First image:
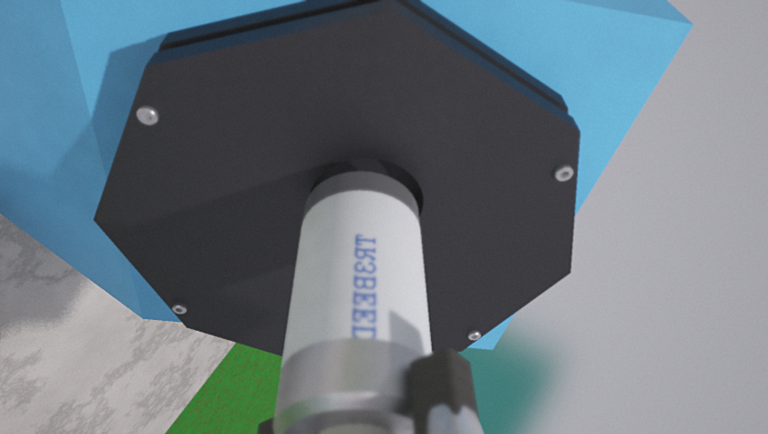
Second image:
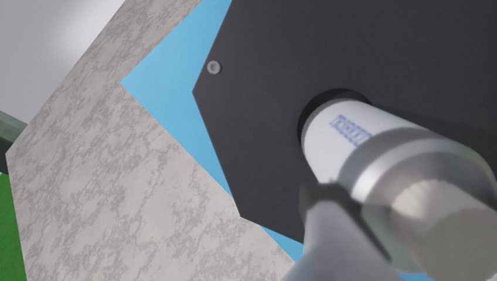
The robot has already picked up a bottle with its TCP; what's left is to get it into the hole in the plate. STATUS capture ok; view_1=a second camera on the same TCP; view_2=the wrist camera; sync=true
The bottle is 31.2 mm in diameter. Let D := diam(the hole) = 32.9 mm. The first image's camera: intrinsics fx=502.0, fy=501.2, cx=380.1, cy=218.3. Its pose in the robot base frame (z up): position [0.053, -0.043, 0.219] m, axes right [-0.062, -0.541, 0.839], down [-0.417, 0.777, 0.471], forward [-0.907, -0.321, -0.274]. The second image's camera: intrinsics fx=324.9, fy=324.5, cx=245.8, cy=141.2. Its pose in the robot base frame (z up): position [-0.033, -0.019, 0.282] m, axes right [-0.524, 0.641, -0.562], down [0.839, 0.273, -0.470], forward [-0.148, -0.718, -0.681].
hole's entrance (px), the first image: (366, 204)
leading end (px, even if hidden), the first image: (361, 210)
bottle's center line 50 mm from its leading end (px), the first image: (357, 375)
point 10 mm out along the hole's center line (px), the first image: (366, 228)
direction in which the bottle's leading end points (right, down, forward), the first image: [-0.01, -0.69, 0.72]
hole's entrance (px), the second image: (337, 129)
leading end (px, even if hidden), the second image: (340, 137)
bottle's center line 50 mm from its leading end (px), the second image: (397, 188)
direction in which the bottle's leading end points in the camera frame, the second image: [0.00, -0.26, 0.96]
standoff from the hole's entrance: 4.7 mm
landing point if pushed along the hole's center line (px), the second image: (336, 134)
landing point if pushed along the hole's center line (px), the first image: (361, 199)

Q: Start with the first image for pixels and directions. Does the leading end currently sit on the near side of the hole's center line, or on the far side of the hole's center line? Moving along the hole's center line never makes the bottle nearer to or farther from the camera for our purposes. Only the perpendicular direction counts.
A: near side

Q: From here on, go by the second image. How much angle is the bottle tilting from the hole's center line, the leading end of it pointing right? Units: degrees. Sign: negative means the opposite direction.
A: 0

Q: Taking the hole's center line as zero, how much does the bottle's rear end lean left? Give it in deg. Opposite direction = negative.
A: 0
